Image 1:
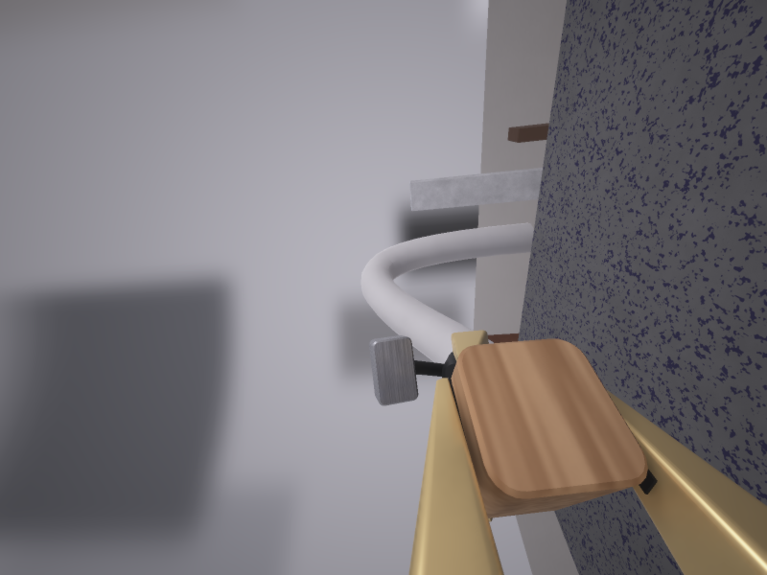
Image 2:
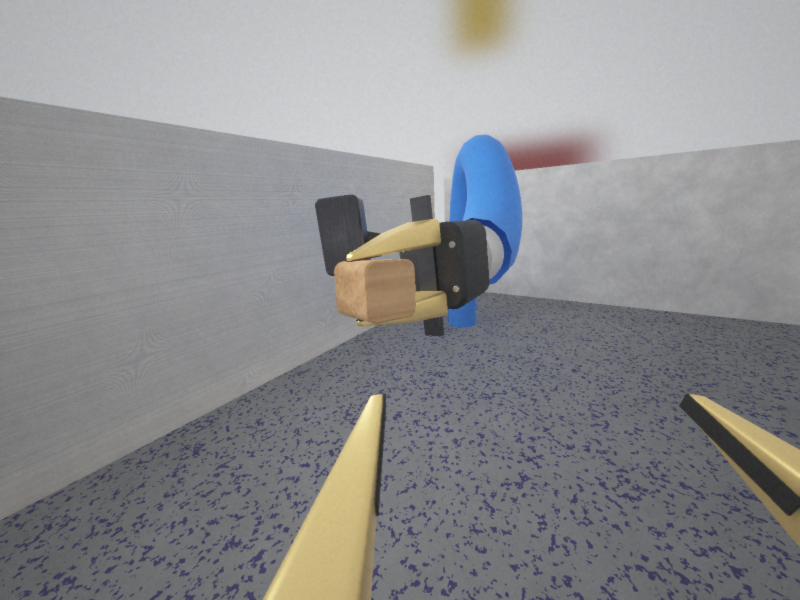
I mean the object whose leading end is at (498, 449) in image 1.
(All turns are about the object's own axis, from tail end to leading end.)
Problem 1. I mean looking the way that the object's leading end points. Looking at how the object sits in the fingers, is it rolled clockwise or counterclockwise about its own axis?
Counterclockwise
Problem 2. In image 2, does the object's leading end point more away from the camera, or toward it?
Toward
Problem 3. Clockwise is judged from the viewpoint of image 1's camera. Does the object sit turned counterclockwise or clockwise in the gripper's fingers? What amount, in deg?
5 degrees counterclockwise
